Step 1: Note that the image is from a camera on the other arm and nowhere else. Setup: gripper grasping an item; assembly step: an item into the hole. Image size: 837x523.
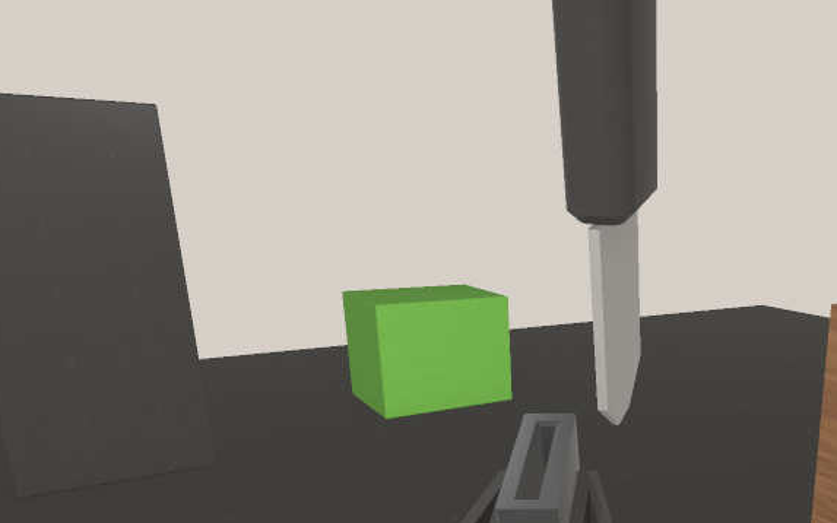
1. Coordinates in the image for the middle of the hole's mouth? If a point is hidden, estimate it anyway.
[539, 456]
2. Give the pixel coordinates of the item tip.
[621, 415]
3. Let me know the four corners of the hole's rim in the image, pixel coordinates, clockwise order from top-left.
[540, 422], [555, 422], [538, 496], [519, 496]
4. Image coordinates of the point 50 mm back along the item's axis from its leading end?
[612, 160]
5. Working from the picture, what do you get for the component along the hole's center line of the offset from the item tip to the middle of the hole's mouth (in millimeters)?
2.2 mm
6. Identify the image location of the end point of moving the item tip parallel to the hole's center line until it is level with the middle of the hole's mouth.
[622, 424]
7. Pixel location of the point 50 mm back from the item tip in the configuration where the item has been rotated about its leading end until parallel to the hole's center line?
[612, 160]
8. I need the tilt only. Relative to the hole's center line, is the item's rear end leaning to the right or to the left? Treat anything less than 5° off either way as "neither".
neither
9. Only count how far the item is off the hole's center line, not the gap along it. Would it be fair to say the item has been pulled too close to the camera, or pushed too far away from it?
pushed
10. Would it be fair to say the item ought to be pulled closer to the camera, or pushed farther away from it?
pulled
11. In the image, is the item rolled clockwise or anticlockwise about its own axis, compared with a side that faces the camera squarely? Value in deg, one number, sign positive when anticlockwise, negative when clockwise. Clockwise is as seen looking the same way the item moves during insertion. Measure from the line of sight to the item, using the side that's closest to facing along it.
-16.8
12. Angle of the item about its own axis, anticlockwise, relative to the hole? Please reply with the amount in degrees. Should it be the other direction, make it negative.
-12.9
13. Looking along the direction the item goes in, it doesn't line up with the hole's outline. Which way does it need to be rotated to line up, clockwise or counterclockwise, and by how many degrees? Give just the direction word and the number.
counterclockwise 12.9
